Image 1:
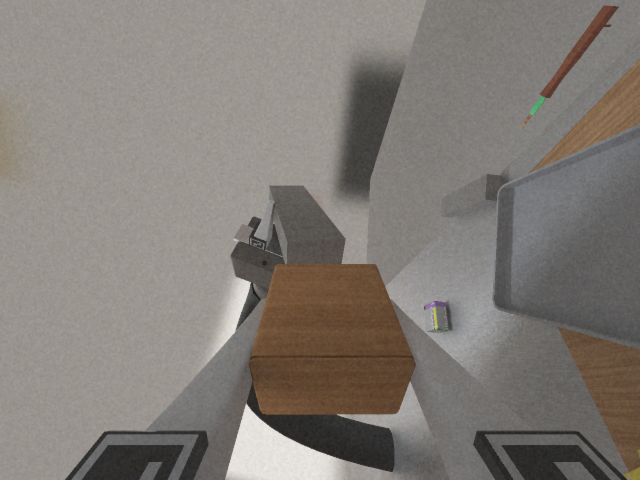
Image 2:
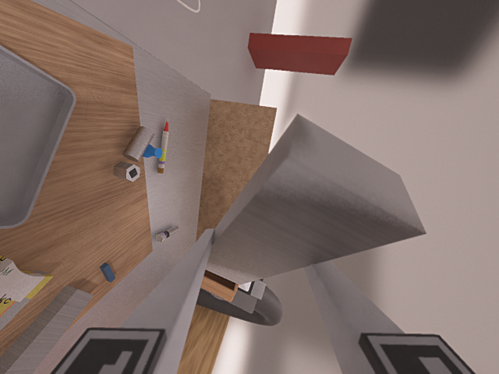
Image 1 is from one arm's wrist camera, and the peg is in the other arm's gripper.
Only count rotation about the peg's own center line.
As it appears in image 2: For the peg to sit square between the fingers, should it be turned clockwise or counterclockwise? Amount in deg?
17° counterclockwise
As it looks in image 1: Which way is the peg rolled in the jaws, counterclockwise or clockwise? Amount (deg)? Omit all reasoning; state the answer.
17° counterclockwise
